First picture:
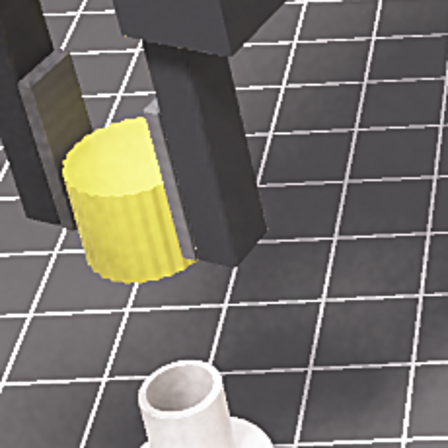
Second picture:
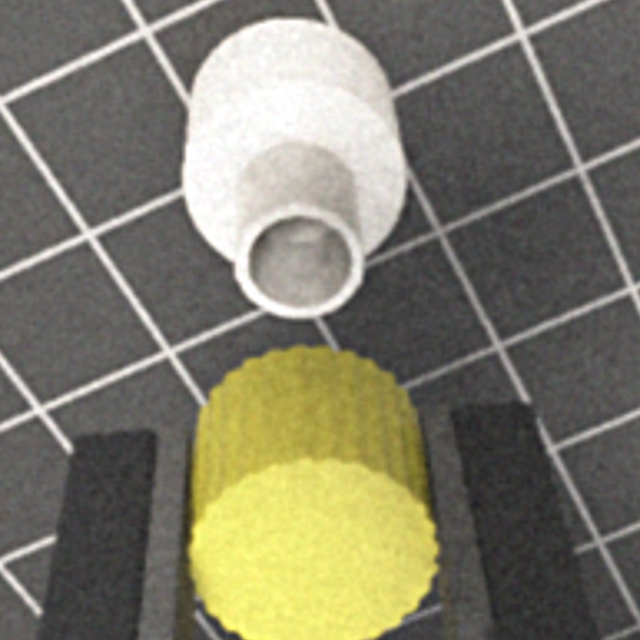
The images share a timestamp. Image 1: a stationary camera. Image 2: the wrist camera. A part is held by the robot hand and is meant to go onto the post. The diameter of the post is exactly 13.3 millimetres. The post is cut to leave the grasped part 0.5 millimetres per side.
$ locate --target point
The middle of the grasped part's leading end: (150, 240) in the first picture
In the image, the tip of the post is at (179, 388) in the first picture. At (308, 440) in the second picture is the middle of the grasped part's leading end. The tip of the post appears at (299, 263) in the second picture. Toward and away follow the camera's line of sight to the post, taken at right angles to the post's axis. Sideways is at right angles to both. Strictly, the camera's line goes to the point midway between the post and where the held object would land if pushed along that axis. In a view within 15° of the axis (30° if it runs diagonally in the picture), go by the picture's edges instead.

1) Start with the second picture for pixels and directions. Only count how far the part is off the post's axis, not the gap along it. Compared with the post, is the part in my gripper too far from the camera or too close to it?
It's too far from the camera.
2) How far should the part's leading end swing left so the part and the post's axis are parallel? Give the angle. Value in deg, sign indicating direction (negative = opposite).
0
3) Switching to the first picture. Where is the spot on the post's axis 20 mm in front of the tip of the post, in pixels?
(157, 292)
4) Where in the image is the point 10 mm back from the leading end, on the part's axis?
(137, 189)
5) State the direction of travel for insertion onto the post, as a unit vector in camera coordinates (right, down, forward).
[0.05, 0.86, 0.51]
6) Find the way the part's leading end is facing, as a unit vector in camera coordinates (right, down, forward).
[0.05, 0.85, 0.52]
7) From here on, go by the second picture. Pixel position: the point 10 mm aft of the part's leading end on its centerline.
(312, 511)
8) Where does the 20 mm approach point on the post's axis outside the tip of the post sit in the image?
(305, 370)
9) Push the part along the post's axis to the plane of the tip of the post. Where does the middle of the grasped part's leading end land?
(300, 273)
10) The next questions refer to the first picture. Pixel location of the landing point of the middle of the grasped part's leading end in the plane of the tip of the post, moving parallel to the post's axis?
(184, 382)
